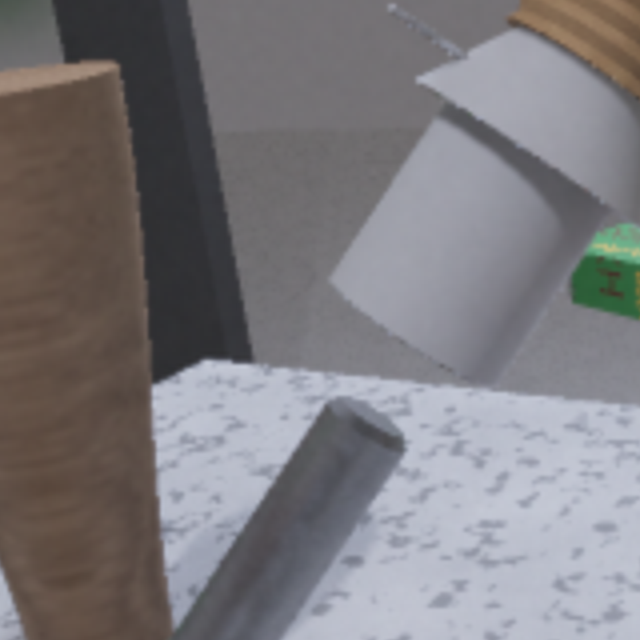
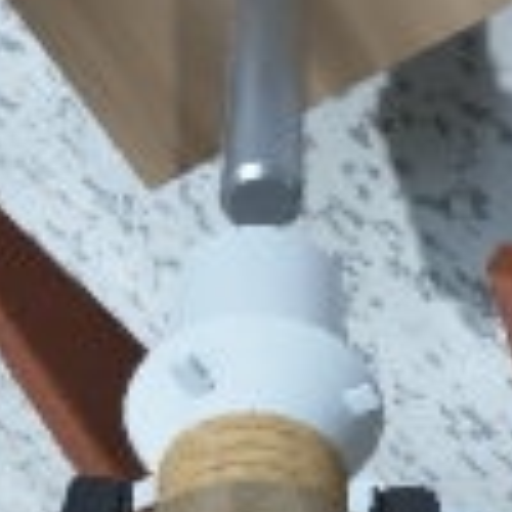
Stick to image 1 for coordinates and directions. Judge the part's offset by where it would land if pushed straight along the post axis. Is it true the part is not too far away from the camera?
Yes

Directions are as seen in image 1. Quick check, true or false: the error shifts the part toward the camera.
True

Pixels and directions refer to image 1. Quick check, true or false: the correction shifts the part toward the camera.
False

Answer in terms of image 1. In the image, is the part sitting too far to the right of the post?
No

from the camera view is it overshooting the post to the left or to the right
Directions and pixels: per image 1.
to the left
